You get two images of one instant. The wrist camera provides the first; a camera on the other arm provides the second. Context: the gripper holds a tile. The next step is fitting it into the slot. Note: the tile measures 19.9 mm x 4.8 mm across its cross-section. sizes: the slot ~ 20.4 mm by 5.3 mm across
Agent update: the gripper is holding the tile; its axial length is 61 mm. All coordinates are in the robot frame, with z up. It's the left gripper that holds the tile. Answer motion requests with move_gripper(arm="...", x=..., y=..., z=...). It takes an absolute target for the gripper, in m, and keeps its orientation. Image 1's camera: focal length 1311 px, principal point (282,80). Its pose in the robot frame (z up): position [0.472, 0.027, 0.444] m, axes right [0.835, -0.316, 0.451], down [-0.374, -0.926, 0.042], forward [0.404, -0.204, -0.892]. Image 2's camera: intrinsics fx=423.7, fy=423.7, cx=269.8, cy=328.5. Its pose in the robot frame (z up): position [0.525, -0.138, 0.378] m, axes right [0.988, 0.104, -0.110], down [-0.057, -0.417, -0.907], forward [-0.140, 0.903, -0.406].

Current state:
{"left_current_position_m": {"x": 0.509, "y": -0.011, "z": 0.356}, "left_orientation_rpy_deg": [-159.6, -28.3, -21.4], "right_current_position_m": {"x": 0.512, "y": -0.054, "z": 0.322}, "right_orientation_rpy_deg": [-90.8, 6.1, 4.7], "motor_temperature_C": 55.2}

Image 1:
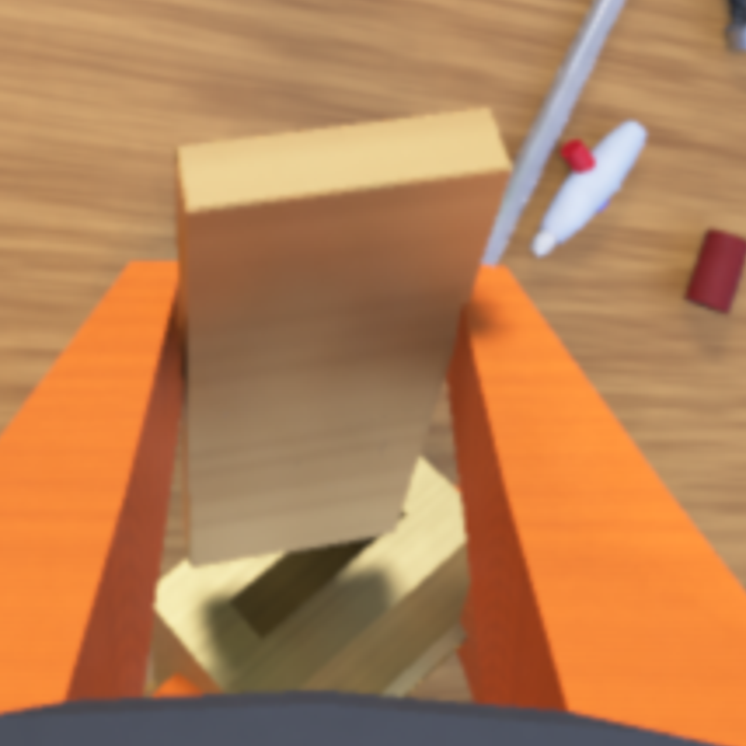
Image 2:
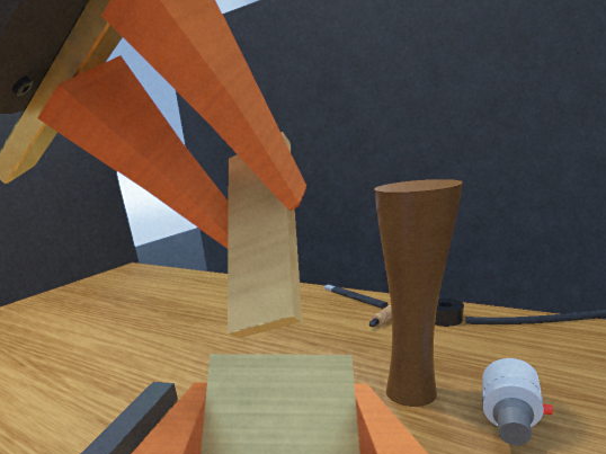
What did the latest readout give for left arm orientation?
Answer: [-159.6, -28.3, -21.4]
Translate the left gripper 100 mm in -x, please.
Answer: move_gripper(arm="left", x=0.409, y=-0.011, z=0.356)
